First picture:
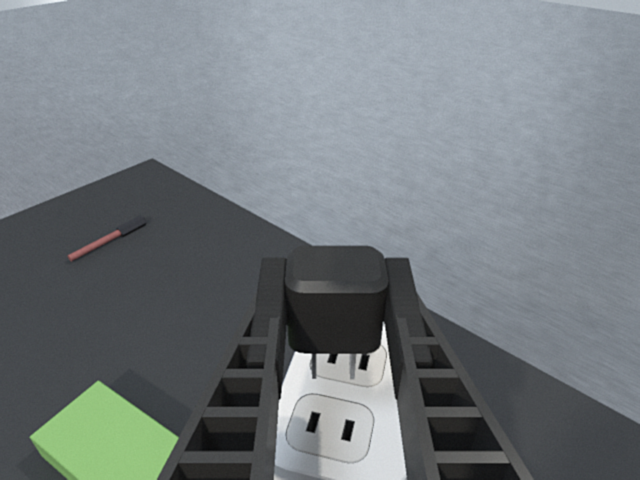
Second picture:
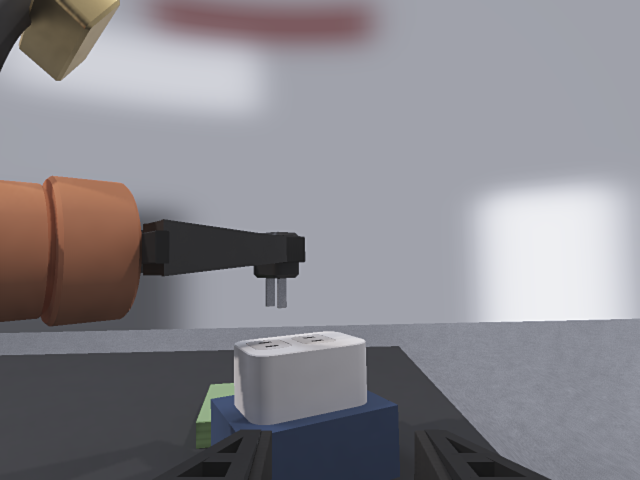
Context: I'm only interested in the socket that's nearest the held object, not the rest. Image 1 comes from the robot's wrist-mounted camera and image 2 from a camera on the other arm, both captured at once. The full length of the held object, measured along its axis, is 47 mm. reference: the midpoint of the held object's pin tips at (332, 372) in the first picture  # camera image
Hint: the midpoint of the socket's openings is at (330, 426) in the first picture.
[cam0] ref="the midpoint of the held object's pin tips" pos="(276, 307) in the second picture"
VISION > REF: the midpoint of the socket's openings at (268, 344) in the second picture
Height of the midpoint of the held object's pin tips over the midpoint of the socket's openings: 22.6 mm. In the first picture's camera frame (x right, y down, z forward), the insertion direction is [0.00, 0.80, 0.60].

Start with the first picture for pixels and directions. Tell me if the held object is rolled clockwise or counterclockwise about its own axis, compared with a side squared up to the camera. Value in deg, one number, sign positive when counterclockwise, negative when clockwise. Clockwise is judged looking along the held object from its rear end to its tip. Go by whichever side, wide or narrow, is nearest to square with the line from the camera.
3
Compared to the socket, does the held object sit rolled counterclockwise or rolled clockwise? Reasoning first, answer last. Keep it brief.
Across its tip, its midline runs from (311, 372) to (354, 372)
Matched to the socket, that would run from (312, 367) to (353, 376)
So it's rolled about 15° counterclockwise
=> counterclockwise
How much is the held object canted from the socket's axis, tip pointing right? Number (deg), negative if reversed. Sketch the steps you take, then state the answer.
Tip at (332, 372)
30 mm back along its center line: (334, 307)
If it were straight, that would be at (334, 308)
The difference has a component of 0.4 px right
At about 3.33 px/mm, that's 0.4 / 3.33 = 0.1 mm
Its rear end leans asin(0.1 / 30) = 0° that way
=> 0
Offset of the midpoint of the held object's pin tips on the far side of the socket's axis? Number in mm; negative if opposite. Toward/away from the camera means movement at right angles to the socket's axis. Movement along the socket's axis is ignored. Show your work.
The first picture: tip at (332, 372), socket at (330, 426)
The second picture: tip at (276, 307), socket at (268, 344)
Let g be the gap along the axis, d the offset away from the first picture's camera, and s the offset to the right in the first picture
s ≈ 0.4 mm
In the first picture it looks 17.0 mm out along the axis: 0.53 g + 0.85 d = 17.0
In the second picture it looks 22.7 mm out along the axis: 0.98 g + 0.1 d - 0.16 s = 22.7
Solving: g = 22.6 mm, d = 5.9 mm
=> 5.9
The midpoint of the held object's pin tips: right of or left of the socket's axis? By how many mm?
right, 0.4 mm
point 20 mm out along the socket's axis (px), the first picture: (331, 391)
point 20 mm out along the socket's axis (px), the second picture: (267, 312)
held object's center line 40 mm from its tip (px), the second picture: (276, 244)
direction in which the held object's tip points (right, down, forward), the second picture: [0.01, 1.00, -0.06]
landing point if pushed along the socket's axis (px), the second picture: (276, 343)
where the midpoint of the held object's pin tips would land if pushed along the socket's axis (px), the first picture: (331, 411)
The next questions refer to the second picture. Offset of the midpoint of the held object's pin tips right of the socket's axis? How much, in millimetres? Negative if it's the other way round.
5.2
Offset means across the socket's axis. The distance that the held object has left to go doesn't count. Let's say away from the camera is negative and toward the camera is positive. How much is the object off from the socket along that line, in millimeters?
-2.9 mm
